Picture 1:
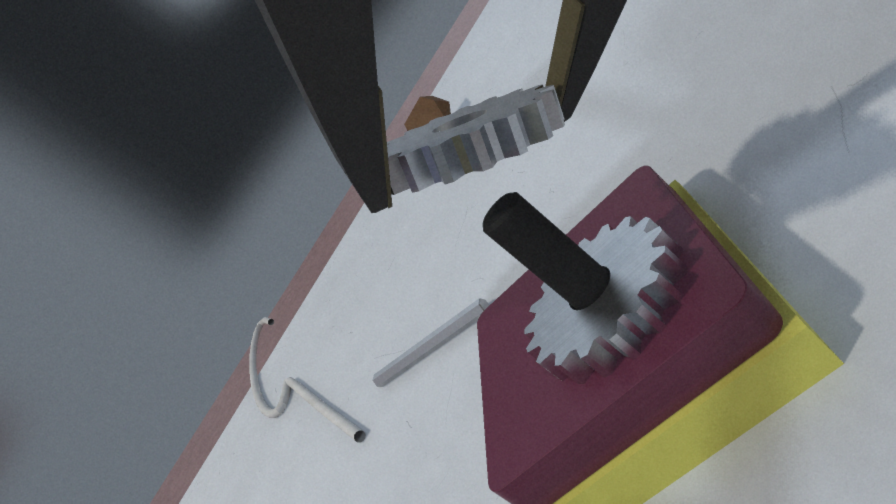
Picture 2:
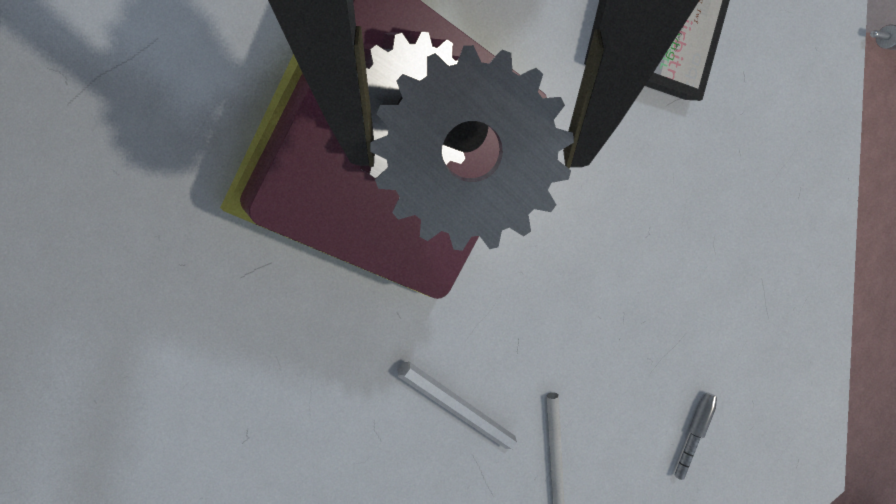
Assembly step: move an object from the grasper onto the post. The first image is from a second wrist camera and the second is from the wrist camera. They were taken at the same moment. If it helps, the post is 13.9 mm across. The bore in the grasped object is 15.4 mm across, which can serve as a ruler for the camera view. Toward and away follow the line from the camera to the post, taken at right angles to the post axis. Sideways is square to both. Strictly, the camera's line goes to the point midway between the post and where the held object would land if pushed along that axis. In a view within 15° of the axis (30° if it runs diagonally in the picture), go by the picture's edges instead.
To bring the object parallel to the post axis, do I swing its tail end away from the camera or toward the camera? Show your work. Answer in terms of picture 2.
Leading end at (470,149)
10 mm back along its center line: (472,152)
If it were straight, that would be at (490,156)
The difference has a component of 15.5 px toward the camera
At about 3.31 px/mm, that's 15.5 / 3.31 = 4.7 mm
Its tail end leans asin(4.7 / 10) = 28° that way, so its leading end points away from the camera
So: away

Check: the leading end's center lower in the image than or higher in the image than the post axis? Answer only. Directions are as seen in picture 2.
lower

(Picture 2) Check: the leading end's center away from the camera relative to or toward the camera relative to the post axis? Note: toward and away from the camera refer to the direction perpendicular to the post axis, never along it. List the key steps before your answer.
Picture 2: leading end at (470,149), post at (470,129)
Picture 1: leading end at (471,153), post at (497,209)
Let g be the gap along the axis, d the offset away from picture 2's camera, and s the offset downward in picture 2
s ≈ 5.1 mm
In picture 2 it looks 1.7 mm out along the axis: 0.52 g + 0.85 d - 0.02 s = 1.7
In picture 1 it looks 14.9 mm out along the axis: 0.95 g + 0.02 d + 0.31 s = 14.9
Solving: g = 14.2 mm, d = -6.5 mm
So: toward
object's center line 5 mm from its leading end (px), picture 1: (465,136)
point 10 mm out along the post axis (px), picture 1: (469,186)
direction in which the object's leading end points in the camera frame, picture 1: [0.35, 0.88, 0.31]
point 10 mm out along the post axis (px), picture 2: (488,134)
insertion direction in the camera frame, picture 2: [-0.47, -0.31, 0.82]
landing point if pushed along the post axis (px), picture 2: (445,140)
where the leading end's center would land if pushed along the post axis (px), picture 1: (509,186)
